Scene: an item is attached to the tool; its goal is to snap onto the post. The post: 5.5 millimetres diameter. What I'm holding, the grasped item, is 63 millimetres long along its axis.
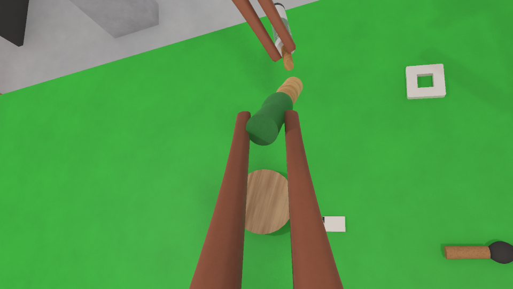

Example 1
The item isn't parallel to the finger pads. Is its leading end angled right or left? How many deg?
right, 13°
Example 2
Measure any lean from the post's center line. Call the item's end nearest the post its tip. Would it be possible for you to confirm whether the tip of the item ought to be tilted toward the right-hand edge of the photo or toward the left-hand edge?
It ought to be tilted toward the left-hand edge.
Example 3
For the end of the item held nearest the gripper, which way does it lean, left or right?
left
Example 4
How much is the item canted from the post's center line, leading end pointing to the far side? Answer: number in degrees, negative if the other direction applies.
+17
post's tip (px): (289, 65)
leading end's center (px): (293, 86)
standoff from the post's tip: 23.8 mm
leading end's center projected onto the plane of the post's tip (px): (289, 66)
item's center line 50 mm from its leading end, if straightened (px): (306, 146)
